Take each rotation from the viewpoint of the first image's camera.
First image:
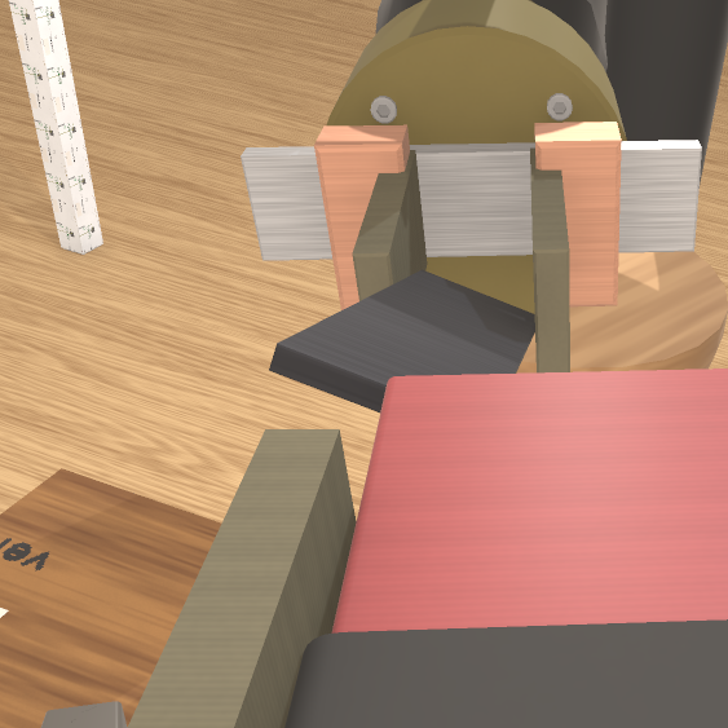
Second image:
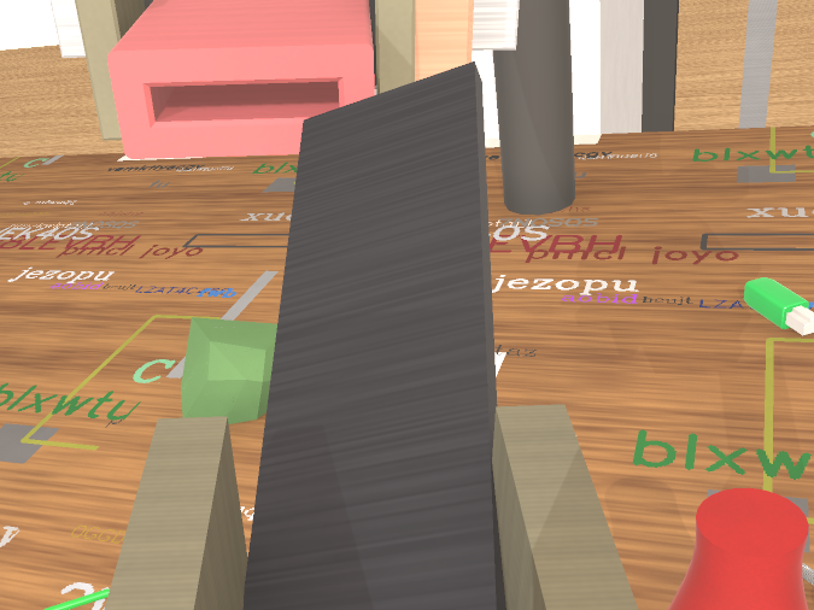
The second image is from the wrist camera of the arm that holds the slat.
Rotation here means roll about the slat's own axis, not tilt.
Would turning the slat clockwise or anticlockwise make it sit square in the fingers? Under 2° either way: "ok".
Anticlockwise
